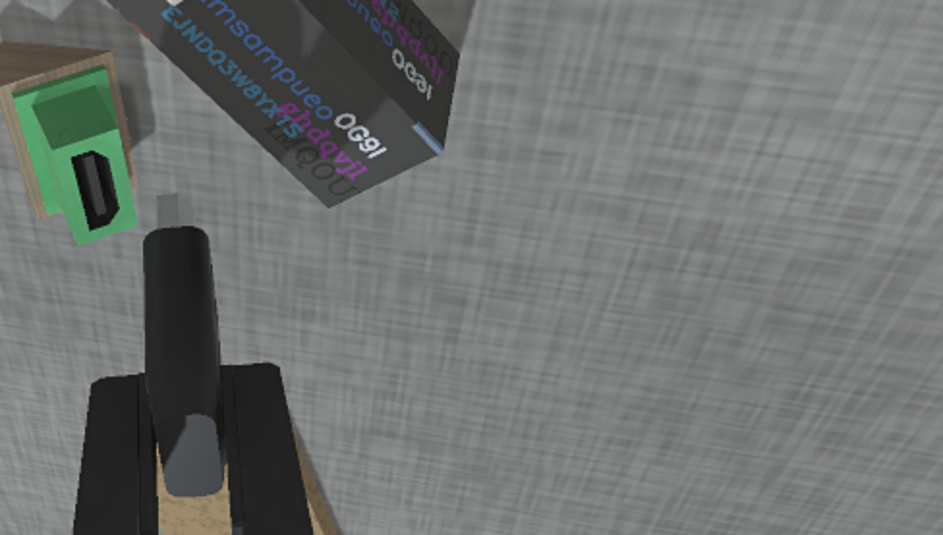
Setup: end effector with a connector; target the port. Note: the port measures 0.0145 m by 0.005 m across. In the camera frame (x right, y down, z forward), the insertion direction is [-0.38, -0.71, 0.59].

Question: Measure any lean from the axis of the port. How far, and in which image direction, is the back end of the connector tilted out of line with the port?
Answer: 17.3° to the left
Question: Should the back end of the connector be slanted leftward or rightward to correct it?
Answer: It should be slanted rightward.
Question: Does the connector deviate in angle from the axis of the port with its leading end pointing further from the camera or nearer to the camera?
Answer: further
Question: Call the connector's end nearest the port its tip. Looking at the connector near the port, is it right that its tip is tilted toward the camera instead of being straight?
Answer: No
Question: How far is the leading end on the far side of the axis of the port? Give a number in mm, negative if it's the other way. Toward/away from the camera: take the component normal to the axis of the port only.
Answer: 2.5
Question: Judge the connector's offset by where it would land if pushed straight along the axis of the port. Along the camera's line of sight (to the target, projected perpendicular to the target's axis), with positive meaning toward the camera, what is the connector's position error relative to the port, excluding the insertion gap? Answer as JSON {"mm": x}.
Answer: {"mm": -2.5}
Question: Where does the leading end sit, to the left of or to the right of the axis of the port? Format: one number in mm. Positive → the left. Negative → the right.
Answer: -7.5
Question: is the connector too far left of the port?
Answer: no
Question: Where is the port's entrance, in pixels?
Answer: (97, 189)
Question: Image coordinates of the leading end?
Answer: (179, 231)
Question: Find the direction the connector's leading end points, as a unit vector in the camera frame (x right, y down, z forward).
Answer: [-0.07, -0.75, 0.66]
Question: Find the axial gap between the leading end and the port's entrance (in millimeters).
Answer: 11.5 mm
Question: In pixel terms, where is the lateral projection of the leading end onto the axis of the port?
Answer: (123, 244)
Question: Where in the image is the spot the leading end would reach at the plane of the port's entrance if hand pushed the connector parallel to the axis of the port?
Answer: (150, 177)
